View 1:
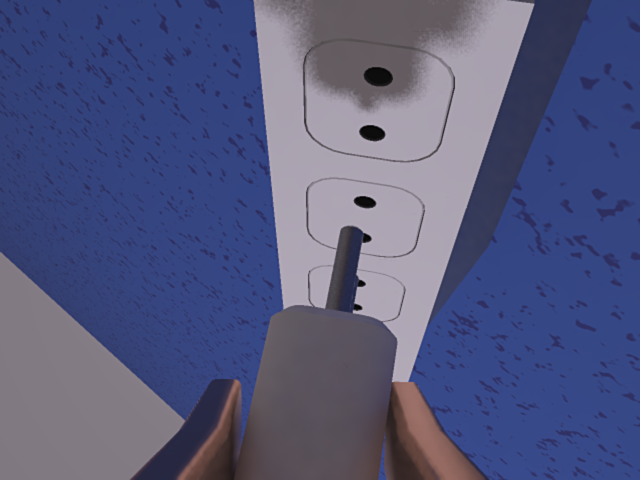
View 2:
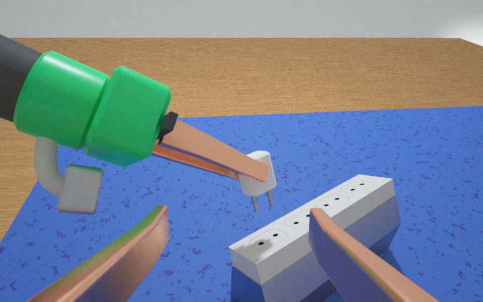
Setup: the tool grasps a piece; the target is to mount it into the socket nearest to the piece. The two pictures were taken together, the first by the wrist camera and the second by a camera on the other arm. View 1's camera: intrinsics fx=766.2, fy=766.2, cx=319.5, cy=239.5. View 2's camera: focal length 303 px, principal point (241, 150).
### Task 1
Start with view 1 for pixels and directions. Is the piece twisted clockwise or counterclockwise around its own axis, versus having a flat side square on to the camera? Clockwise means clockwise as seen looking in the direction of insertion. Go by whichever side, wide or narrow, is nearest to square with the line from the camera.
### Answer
counterclockwise
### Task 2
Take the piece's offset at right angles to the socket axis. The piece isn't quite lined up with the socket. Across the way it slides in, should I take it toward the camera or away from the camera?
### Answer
toward
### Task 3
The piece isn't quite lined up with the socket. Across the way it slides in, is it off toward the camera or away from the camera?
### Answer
away
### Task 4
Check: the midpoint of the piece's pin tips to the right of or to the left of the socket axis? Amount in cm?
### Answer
right, 0.1 cm
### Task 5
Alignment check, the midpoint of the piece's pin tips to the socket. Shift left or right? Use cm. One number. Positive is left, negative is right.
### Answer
0.1
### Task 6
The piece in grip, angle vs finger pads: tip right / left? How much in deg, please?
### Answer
right, 10 degrees
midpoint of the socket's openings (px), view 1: (375, 106)
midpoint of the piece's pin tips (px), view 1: (350, 253)
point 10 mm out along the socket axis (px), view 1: (368, 144)
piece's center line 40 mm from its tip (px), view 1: (313, 455)
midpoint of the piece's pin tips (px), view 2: (264, 207)
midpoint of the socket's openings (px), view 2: (268, 239)
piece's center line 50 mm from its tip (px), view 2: (253, 160)
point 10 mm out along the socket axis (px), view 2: (266, 230)
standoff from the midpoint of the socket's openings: 3.3 cm
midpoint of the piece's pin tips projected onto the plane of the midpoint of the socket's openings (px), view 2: (271, 237)
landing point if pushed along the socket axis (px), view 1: (375, 119)
